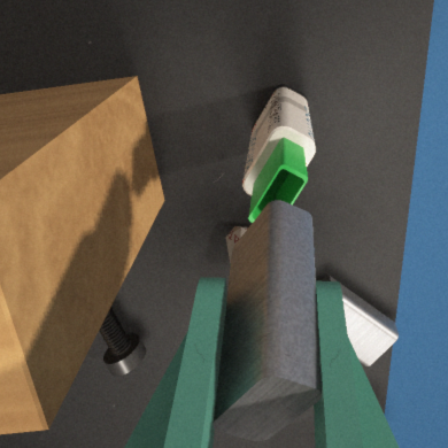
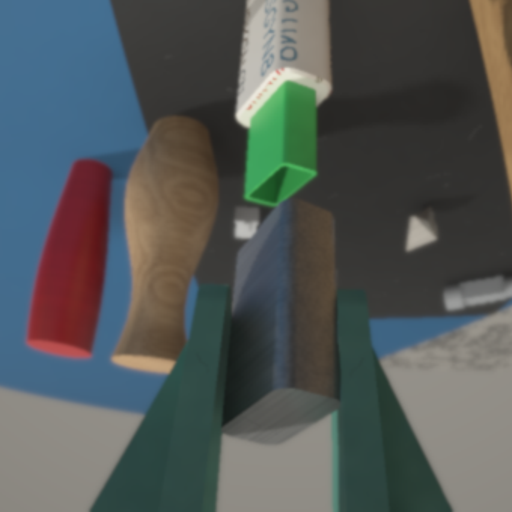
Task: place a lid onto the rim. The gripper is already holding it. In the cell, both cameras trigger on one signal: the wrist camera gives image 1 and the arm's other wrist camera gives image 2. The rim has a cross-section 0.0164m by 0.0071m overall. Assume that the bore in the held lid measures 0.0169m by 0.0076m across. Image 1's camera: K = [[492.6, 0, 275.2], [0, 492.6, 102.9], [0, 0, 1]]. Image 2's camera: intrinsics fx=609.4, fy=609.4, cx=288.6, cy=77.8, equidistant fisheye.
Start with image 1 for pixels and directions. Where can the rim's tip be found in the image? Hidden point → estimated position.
[277, 199]
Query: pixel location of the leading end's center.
[271, 233]
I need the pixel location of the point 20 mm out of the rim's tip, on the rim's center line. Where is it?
[276, 247]
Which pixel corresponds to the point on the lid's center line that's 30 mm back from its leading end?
[266, 381]
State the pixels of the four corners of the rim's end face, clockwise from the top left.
[282, 163], [309, 177], [273, 233], [247, 220]
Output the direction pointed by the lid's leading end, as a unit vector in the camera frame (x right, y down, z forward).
[0.02, -0.56, 0.83]
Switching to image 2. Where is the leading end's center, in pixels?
[284, 237]
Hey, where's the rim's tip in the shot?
[279, 185]
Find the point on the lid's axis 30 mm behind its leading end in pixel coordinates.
[278, 392]
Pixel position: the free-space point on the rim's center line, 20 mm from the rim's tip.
[275, 288]
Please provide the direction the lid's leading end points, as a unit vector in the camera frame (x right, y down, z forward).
[0.02, -0.56, 0.83]
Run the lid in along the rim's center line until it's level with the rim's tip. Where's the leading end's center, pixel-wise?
[285, 180]
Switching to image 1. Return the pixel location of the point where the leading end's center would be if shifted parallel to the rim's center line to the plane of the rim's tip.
[272, 208]
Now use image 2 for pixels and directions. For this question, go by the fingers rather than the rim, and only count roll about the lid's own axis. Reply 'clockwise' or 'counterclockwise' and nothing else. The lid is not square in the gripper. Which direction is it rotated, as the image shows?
clockwise
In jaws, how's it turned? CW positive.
+28°
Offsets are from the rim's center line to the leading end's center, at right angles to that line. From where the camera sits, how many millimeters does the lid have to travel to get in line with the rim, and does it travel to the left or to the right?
1 mm, to the left
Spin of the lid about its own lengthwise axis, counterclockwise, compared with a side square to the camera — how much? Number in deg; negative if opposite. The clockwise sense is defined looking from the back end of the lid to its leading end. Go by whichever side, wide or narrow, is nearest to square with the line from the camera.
-28
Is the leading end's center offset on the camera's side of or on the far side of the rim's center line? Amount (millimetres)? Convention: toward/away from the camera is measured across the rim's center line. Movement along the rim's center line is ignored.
Camera's side, 2 mm
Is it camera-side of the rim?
Yes.
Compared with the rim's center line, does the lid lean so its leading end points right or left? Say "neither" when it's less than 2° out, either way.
neither
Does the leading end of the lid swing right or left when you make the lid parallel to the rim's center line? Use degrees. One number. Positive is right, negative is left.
0
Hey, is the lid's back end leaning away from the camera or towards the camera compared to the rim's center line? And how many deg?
Towards, 18°
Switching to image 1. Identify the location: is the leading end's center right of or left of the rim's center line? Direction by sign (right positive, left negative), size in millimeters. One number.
-1
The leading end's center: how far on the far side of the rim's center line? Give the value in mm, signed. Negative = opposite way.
2
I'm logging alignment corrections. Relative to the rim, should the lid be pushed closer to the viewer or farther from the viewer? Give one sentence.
It should be pushed closer to the viewer.
